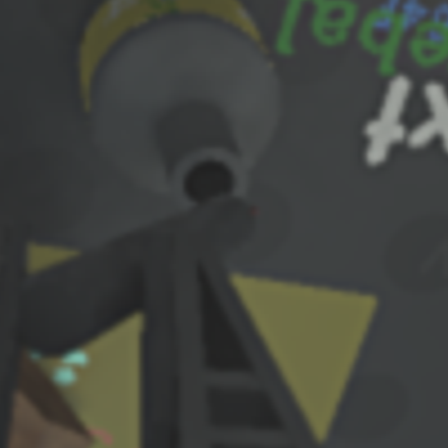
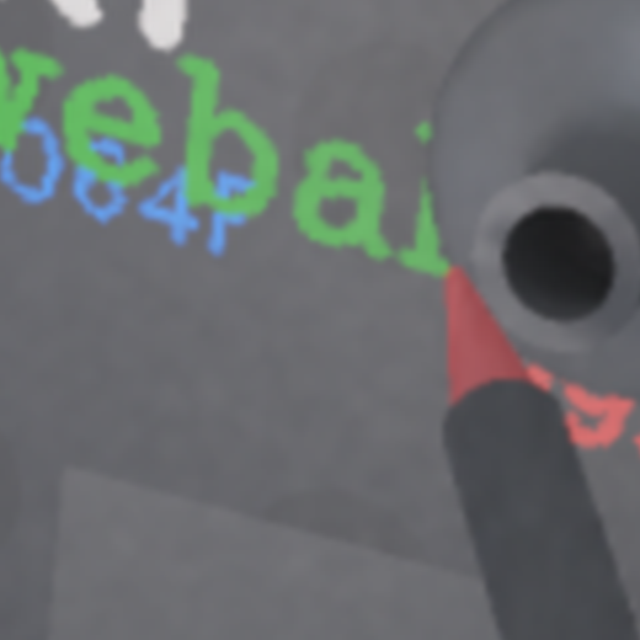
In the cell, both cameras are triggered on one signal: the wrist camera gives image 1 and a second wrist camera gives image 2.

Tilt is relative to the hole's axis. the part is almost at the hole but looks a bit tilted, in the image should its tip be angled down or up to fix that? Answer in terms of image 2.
its tip should be angled down.
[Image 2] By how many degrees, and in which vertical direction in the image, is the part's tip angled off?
22.2° up
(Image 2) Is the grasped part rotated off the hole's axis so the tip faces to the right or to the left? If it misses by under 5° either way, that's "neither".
left
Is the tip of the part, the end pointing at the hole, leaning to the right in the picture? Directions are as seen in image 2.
No
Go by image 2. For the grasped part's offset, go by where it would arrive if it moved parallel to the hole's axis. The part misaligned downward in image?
No
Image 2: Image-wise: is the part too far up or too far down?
Too far up
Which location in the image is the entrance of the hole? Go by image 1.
(209, 183)
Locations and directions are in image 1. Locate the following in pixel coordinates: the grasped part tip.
(252, 210)
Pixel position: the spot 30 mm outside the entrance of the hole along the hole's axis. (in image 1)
(239, 277)
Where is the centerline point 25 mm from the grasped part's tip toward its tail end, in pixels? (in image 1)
(218, 228)
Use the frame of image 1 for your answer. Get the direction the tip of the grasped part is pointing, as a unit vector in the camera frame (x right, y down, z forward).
[0.24, -0.14, 0.96]
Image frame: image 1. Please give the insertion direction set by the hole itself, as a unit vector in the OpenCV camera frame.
[-0.14, -0.52, 0.84]
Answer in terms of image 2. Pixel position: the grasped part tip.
(455, 274)
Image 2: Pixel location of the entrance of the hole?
(558, 264)
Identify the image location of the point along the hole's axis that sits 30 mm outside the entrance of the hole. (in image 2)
(461, 358)
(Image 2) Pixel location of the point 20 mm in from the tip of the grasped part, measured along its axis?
(508, 441)
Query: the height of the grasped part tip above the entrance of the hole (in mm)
8.7 mm
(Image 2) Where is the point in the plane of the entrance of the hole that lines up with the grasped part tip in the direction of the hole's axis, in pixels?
(483, 250)
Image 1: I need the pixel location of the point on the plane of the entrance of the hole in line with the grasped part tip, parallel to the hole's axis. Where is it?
(243, 185)
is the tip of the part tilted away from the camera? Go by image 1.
yes
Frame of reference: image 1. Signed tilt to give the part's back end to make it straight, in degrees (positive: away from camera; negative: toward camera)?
+28.9°
